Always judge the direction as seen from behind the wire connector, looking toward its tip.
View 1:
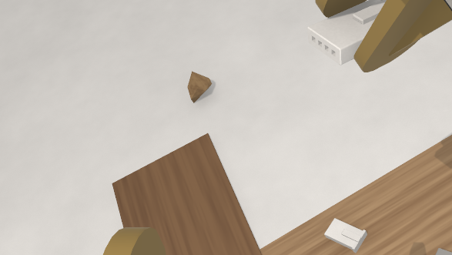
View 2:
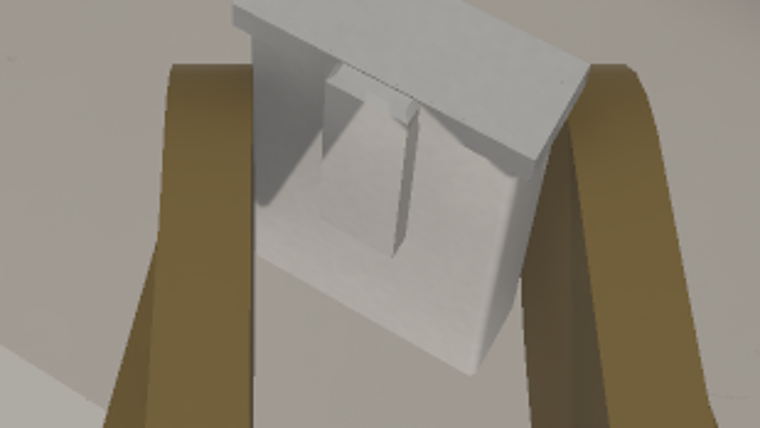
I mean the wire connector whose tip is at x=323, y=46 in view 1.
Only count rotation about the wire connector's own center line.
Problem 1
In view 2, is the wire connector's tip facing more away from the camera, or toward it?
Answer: away
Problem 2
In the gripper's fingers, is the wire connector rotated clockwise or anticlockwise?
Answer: clockwise
